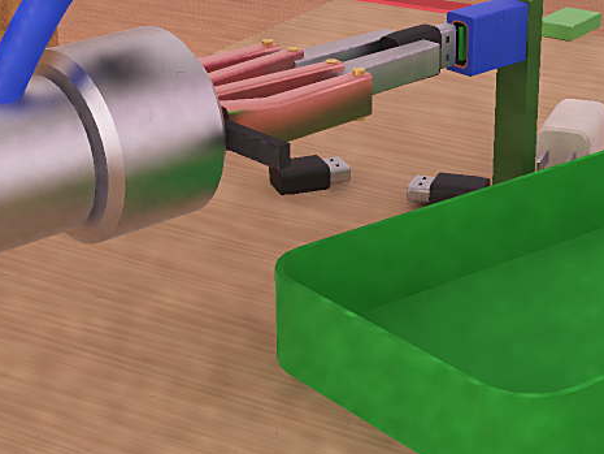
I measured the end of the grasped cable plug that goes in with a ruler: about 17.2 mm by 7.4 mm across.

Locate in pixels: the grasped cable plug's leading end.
(449, 44)
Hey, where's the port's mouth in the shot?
(459, 44)
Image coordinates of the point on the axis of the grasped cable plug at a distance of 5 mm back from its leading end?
(441, 46)
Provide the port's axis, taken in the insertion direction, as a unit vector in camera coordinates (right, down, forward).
[0.75, -0.30, 0.59]
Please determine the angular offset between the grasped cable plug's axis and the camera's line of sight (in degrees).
46.3°
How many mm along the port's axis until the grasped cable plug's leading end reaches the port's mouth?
3.3 mm
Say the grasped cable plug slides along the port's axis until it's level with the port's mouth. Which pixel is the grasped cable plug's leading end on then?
(455, 42)
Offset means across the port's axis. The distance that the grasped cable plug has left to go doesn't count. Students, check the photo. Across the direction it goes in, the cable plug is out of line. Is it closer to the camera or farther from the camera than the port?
Farther
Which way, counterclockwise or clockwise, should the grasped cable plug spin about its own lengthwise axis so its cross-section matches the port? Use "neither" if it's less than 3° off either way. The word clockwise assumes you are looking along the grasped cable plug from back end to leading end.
neither
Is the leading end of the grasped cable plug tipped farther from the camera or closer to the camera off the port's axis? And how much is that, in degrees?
0.0°
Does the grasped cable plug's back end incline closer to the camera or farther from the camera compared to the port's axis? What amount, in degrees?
0.0°
